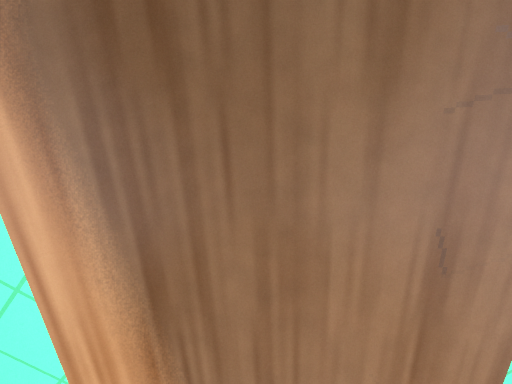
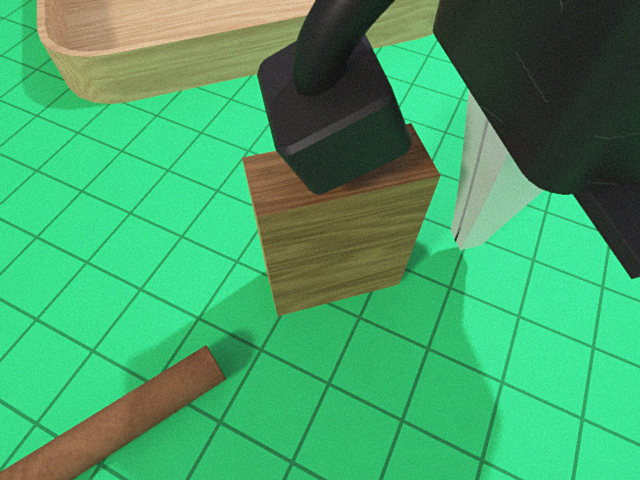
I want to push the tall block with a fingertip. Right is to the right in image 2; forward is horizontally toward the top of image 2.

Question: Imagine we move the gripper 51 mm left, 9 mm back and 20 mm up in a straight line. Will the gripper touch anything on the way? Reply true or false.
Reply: true
